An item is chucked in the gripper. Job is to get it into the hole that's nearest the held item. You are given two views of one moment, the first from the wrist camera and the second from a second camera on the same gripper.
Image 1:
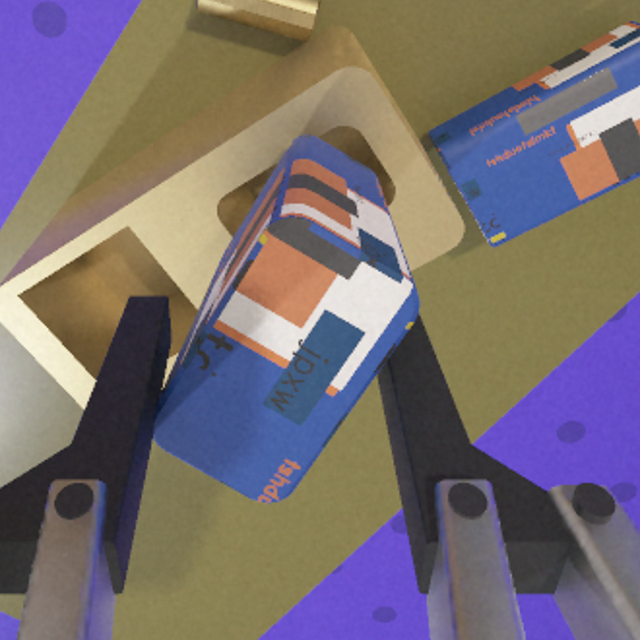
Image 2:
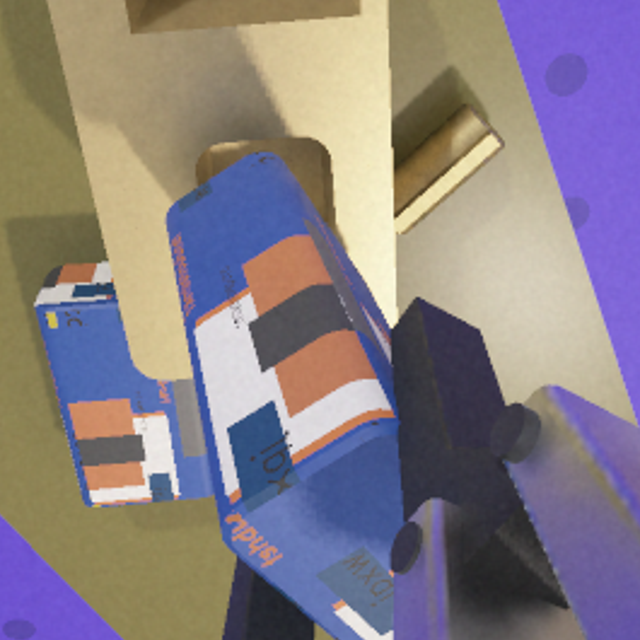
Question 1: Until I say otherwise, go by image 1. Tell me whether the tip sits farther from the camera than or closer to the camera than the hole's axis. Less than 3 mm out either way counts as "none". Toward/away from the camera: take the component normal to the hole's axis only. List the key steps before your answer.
Image 1: tip at (298, 223), hole at (305, 201)
Image 2: tip at (272, 257), hole at (272, 241)
Let g be the gap along the axis, d the offset away from image 1's camera, and s the offset to the right in image 1
s ≈ -2.0 mm
In image 1 it looks 5.6 mm out along the axis: 0.4 g + 0.91 d + 0.01 s = 5.6
In image 2 it looks 3.1 mm out along the axis: 0.47 g - 0.43 d + 0.77 s = 3.1
Solving: g = 11.1 mm, d = 1.3 mm
=> none
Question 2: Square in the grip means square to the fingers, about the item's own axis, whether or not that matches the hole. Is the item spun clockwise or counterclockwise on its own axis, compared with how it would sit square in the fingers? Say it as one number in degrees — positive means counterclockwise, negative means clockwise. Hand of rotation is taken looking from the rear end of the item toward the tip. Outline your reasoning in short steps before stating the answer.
Across its tip, its midline runs from (259, 200) to (337, 246)
Square in the fingers, that would run from (253, 222) to (343, 224)
So it's rolled about 30° clockwise
=> -30
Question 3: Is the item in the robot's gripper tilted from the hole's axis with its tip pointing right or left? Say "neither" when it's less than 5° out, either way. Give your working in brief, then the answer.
Tip at (298, 223)
50 mm back along its center line: (288, 298)
If it were straight, that would be at (299, 334)
The difference has a component of 10.3 px left
At about 5.17 px/mm, that's 10.3 / 5.17 = 2.0 mm
Its rear end leans asin(2.0 / 50) = 2° that way, so its tip points right
=> neither
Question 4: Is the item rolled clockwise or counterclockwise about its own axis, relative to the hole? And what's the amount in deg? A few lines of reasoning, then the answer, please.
Across its tip, its midline runs from (259, 200) to (337, 246)
Matched to the hole, that would run from (273, 186) to (322, 259)
So it's rolled about 26° counterclockwise
=> Counterclockwise, 26°
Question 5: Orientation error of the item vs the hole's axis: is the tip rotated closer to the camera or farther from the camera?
Farther
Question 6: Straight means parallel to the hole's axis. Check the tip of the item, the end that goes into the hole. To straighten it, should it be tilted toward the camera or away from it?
Toward the camera
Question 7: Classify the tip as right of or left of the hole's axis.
Left
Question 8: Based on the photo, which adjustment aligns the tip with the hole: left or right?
Right
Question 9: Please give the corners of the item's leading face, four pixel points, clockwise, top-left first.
(301, 131), (381, 179), (295, 309), (220, 265)
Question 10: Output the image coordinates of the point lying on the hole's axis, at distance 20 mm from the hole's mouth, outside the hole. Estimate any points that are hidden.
(306, 234)
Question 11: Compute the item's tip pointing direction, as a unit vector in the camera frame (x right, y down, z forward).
[0.08, -0.23, 0.97]
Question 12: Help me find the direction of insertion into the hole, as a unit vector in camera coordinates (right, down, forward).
[0.03, -0.38, 0.93]
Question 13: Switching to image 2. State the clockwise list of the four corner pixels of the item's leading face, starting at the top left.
(161, 213), (267, 145), (370, 294), (277, 352)
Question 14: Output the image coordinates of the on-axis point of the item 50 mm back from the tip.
(334, 420)
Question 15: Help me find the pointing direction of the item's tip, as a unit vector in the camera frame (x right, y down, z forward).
[-0.27, -0.52, 0.81]
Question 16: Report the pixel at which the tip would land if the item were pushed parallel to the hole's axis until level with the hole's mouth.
(271, 232)
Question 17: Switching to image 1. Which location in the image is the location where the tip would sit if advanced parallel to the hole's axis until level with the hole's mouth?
(298, 206)
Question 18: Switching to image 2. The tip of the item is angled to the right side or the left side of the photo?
It is angled to the left side.
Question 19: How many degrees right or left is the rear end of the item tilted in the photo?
9° right.
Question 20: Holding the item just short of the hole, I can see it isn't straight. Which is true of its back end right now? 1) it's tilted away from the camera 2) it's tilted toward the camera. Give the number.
1
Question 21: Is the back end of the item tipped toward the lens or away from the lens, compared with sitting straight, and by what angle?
Away from the lens, 2°
